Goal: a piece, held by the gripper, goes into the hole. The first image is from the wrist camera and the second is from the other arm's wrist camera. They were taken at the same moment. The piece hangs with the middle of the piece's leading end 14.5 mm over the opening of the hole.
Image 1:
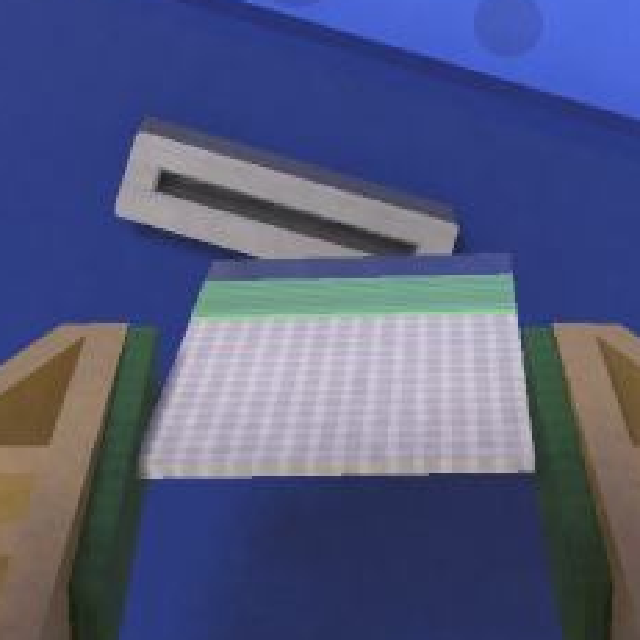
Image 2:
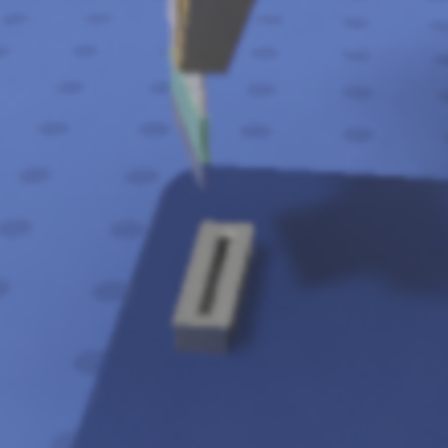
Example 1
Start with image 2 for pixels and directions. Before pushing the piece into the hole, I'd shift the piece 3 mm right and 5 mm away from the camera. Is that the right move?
Not yet. That move goes the wrong way. Tilt the piece's rear end 4° away from the camera, pivoting on its leading end. Twist it 20° clockwise, as seen from its rear end. Shift the piece 3 mm right and 5 mm toward the camera. Then guide it straight in.
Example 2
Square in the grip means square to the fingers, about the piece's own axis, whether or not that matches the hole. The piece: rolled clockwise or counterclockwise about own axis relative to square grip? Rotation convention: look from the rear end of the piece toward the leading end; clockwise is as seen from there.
counterclockwise
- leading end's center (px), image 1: (361, 265)
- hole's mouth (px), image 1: (286, 219)
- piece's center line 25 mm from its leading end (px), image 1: (337, 434)
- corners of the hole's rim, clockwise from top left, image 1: (160, 171), (417, 247), (410, 267), (154, 192)
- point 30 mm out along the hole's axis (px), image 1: (269, 396)
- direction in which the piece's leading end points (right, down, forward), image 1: [0.06, -0.12, 0.99]
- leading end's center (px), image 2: (191, 152)
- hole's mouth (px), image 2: (214, 271)
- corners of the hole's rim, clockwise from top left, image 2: (219, 232), (231, 233), (210, 314), (196, 313)
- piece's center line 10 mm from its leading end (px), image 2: (188, 81)
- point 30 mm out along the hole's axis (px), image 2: (210, 52)
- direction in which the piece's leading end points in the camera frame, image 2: [0.03, 0.72, 0.69]
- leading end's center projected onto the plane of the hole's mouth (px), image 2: (193, 251)
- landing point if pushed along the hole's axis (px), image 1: (358, 195)
